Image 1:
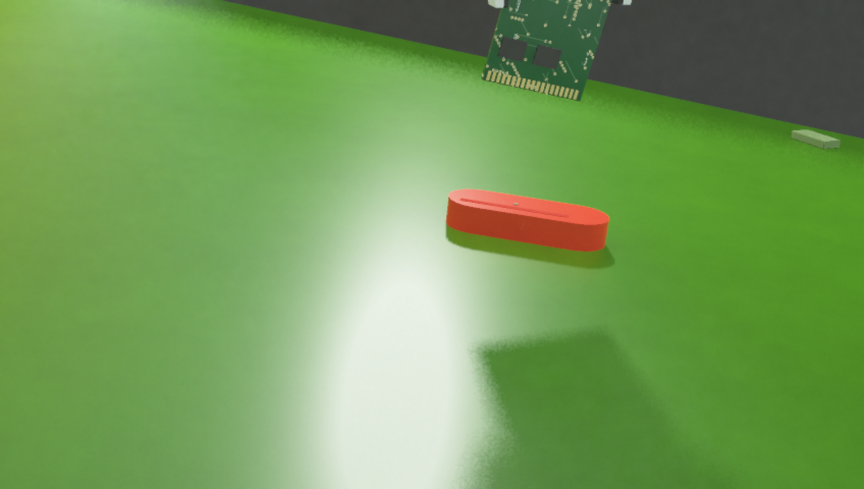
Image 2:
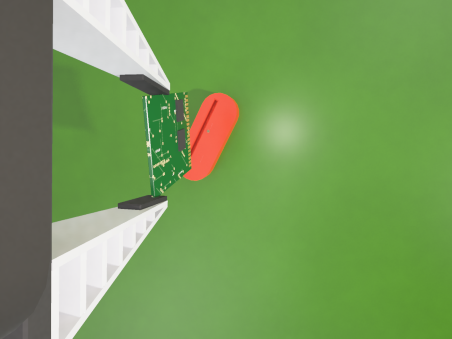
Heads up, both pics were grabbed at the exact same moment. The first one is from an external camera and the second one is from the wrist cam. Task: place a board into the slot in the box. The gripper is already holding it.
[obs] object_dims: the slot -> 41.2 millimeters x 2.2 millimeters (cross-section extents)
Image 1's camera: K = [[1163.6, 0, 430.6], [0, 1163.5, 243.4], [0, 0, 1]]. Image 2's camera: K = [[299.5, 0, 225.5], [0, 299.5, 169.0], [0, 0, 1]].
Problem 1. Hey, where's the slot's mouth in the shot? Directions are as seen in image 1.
(514, 207)
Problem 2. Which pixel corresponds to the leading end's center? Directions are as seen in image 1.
(531, 90)
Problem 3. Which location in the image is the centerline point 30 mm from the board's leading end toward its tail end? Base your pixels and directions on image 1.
(554, 12)
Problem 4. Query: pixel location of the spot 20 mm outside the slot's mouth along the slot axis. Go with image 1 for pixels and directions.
(520, 157)
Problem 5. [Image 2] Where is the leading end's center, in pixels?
(188, 131)
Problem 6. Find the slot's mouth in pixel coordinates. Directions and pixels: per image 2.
(202, 128)
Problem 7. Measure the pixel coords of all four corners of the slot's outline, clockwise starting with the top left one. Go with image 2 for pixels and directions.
(214, 99), (217, 100), (191, 155), (188, 154)
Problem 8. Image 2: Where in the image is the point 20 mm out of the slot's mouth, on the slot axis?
(193, 127)
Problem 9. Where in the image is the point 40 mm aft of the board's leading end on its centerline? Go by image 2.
(155, 147)
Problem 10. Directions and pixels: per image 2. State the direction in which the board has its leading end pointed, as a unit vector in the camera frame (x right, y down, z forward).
[0.22, -0.28, 0.94]
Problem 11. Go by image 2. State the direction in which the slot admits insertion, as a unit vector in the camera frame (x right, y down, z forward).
[0.19, -0.12, 0.97]
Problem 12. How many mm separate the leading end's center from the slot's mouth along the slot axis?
45.1 mm
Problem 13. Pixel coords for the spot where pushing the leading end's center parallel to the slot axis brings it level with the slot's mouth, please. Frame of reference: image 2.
(209, 131)
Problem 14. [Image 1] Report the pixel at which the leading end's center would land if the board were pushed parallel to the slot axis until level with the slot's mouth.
(516, 204)
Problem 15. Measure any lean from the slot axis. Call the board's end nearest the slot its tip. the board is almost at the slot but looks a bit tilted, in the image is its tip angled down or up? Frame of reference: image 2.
its tip is angled up.
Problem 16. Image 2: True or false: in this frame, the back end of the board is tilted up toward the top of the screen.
False
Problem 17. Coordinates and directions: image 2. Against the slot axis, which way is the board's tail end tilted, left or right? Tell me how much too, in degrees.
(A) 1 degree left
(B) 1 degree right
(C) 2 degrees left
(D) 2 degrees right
C
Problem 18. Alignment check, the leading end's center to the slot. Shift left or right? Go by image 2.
Left
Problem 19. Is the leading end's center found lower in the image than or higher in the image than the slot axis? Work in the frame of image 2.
Lower
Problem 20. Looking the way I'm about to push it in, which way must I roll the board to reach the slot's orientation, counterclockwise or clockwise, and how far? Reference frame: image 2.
Clockwise, 26°.
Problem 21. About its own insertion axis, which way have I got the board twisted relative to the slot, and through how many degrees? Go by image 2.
Counterclockwise, through 26 degrees.
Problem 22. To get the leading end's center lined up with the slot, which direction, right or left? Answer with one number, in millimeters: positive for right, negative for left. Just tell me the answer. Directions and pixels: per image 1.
-0.5
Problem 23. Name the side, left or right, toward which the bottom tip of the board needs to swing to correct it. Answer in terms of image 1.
right
